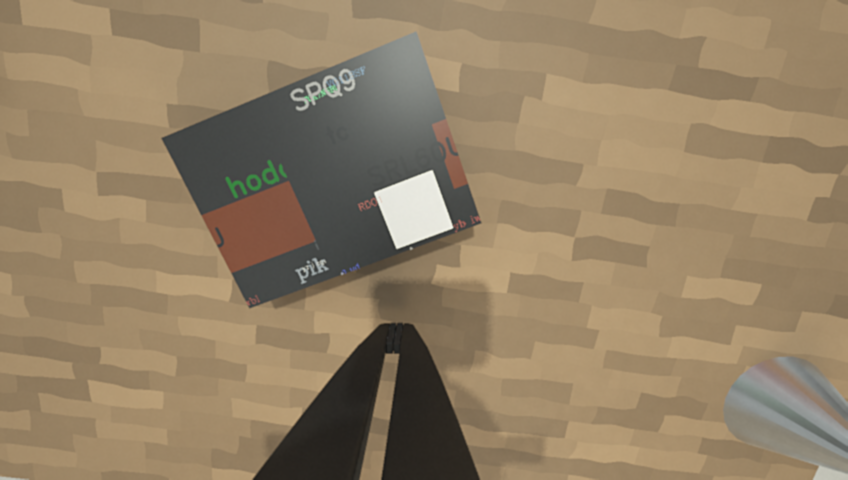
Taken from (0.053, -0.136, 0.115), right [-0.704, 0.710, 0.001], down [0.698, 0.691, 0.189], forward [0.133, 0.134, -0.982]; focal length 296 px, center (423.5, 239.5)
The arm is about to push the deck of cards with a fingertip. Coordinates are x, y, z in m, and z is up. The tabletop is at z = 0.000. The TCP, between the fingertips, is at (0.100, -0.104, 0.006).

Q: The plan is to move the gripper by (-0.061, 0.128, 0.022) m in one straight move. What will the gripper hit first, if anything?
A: Nothing

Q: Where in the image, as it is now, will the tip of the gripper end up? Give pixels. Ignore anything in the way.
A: (774, 479)
